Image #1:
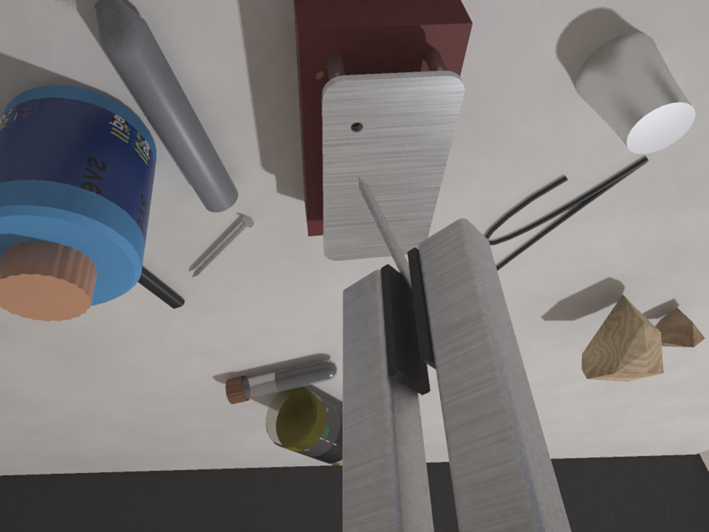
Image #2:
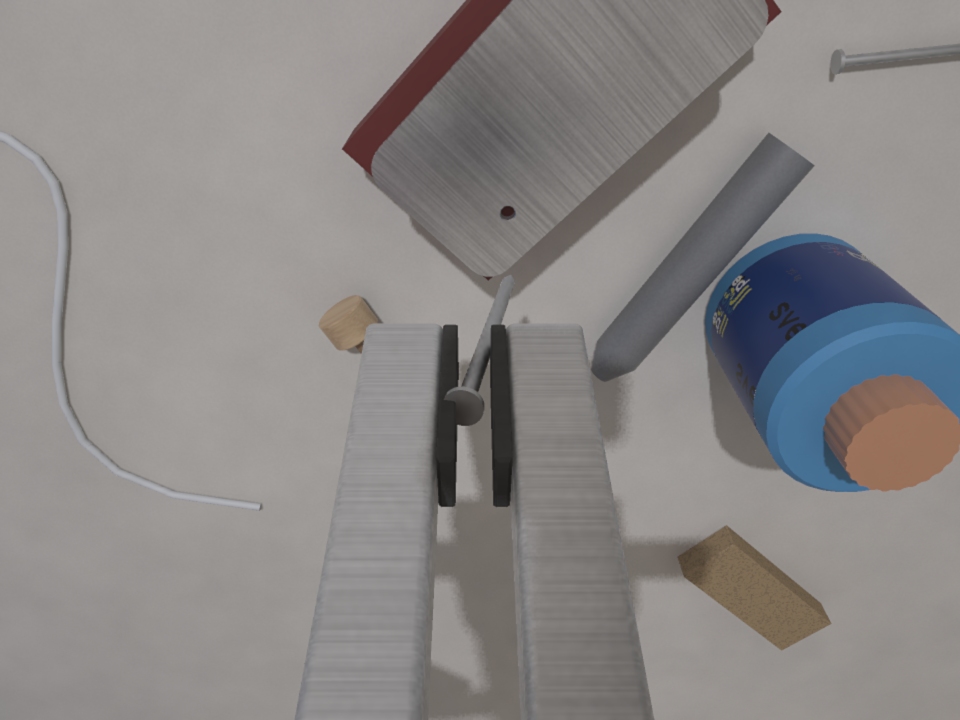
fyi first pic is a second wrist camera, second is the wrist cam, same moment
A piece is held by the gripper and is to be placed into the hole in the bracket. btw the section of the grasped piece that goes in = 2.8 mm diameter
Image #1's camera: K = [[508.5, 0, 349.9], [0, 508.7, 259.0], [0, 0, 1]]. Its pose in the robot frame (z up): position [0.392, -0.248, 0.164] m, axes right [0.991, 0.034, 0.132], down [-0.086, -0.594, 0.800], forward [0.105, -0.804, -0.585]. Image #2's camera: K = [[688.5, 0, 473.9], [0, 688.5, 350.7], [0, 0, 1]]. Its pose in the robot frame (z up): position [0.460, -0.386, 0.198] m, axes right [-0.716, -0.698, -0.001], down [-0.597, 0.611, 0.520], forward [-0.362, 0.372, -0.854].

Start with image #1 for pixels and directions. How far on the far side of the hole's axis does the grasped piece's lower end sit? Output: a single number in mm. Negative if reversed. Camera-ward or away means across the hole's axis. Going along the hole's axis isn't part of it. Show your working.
Image #1: tip at [359, 177], hole at [356, 127]
Image #2: tip at [510, 275], hole at [507, 213]
Let g be the gap along the axis, d the offset away from image #1's camera, and s the offset to the right in image #1
s ≈ -2.3 mm
In image #1 it looks 13.1 mm out along the axis: 0.64 g + 0.77 d + 0.01 s = 13.1
In image #2 it looks 13.0 mm out along the axis: 0.34 g - 0.71 d - 0.61 s = 13.0
Solving: g = 25.5 mm, d = -4.1 mm
So: -4.1
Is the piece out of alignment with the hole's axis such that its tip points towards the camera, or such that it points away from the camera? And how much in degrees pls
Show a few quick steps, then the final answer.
If it were straight, the piece would be seen about 45° from end-on
It's seen about 44° from end-on
Its tail end leans 45 - 44 = 1° towards the camera, so its tip points away from the camera
So: Away, 1°
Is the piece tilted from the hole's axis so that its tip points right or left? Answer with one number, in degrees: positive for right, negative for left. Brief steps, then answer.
Tip at [359, 177]
30 mm back along its center line: [398, 257]
If it were straight, that would be at [377, 266]
The difference has a component of 23.1 px right
At about 4.2 px/mm, that's 23.1 / 4.2 = 5.5 mm
Its tail end leans asin(5.5 / 30) = 11° that way, so its tip points left
So: -11
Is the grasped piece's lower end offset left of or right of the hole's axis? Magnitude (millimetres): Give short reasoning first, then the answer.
Tip at [359, 177], hole at [356, 127]
Gap along the axis ≈ 25.2 mm
Pushed straight in, it lands at [347, 118]
Its miss has a component of 7.5 px left
Scale that way ≈ 3.27 px/mm
Offset = 7.5 / 3.27 = 2.3 mm
So: Left, 2.3 mm
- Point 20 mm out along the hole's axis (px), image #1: [366, 173]
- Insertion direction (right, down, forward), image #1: [-0.13, -0.80, 0.59]
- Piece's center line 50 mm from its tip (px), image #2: [467, 395]
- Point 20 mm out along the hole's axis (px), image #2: [511, 245]
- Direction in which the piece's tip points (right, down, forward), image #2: [0.17, -0.45, 0.87]
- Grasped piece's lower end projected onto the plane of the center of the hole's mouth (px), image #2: [506, 231]
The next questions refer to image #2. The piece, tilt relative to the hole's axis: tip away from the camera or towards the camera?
Away
